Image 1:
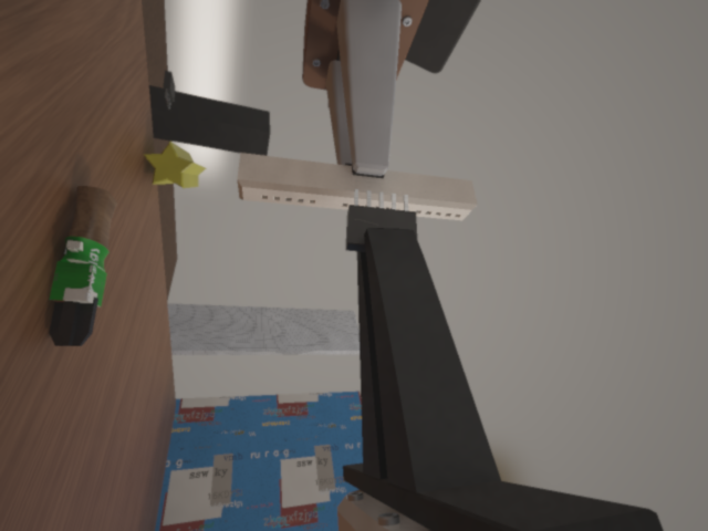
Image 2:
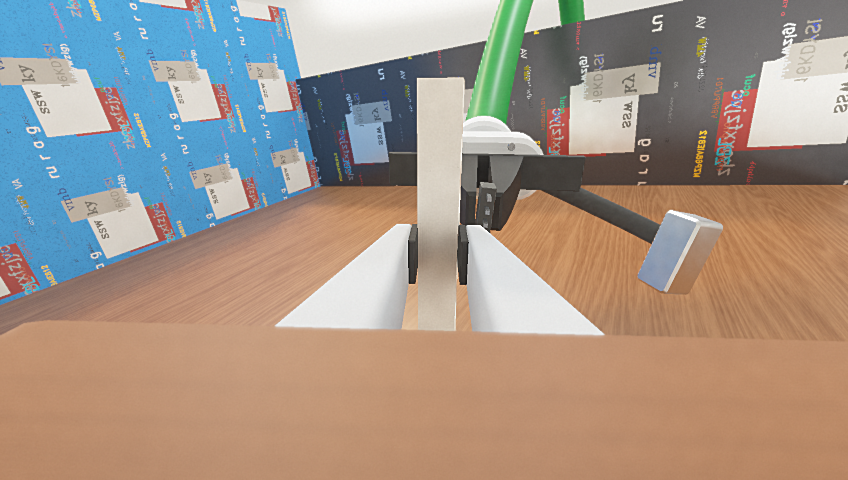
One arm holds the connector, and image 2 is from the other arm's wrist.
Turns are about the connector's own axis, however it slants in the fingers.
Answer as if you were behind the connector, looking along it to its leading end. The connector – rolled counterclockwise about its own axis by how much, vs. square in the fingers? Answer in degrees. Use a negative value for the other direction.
4
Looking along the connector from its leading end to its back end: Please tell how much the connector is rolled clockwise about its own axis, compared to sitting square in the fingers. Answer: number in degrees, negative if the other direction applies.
4
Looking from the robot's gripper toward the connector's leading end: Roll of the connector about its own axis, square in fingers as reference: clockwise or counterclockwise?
counterclockwise
